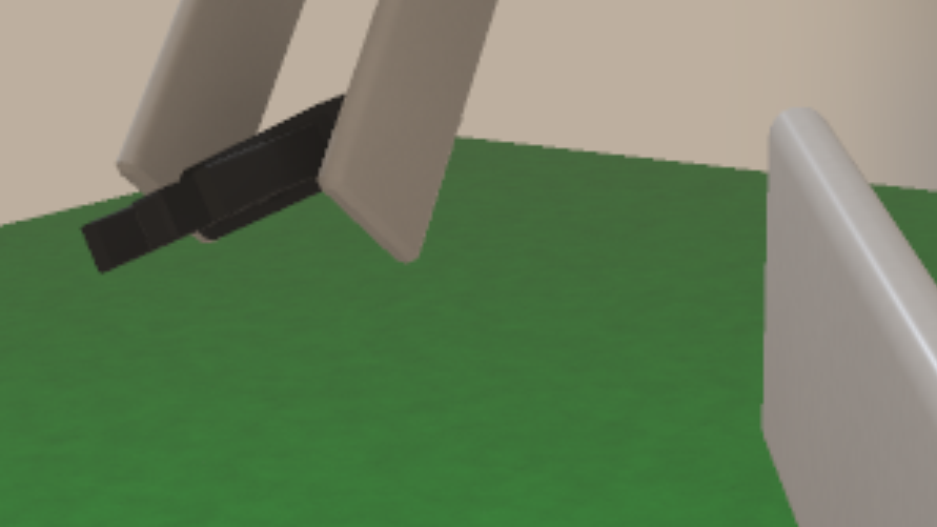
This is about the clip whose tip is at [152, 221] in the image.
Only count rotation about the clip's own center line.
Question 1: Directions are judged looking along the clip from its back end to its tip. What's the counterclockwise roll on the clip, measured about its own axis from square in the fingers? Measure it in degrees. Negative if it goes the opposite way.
-23.5
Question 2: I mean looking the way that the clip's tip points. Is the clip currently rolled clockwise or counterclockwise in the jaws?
Clockwise
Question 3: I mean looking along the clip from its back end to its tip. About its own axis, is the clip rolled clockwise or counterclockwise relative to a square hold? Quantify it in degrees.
Clockwise, 23.5 deg
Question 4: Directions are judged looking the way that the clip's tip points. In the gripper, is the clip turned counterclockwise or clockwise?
Clockwise
